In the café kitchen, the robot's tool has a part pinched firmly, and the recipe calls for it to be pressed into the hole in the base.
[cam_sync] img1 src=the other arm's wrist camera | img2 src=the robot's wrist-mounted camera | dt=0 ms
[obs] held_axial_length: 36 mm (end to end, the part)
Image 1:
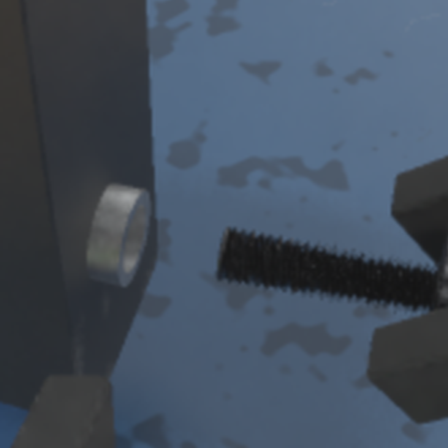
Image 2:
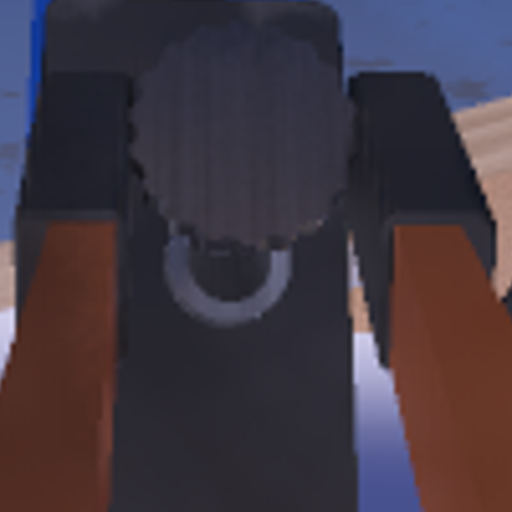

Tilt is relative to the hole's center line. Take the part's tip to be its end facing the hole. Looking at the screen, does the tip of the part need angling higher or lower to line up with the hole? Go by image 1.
Higher

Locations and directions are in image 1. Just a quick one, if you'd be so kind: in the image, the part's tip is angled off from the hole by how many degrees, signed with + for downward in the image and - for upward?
+3°

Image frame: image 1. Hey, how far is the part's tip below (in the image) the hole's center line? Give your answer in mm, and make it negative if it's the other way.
-0.8

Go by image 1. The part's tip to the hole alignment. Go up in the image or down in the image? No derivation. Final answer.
Down

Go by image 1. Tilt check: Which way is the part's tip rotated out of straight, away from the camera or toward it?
The tip is rotated 2° toward the camera.

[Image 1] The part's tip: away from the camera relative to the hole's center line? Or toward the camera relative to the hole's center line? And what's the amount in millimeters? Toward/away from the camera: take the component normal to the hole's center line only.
Away, 2.9 mm

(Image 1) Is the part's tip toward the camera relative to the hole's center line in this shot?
No

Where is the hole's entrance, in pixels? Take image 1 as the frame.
[134, 238]

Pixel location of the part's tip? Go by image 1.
[222, 253]

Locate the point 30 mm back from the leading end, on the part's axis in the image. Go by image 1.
[437, 292]

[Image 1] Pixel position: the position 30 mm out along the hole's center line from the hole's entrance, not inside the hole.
[348, 288]

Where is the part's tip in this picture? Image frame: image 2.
[220, 218]

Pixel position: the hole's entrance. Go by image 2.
[229, 258]

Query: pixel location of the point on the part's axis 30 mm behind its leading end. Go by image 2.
[239, 146]

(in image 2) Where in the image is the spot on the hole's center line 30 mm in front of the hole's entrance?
[268, 198]

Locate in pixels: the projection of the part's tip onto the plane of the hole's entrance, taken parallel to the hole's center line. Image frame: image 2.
[207, 240]

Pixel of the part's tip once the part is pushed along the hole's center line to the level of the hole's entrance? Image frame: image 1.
[140, 234]
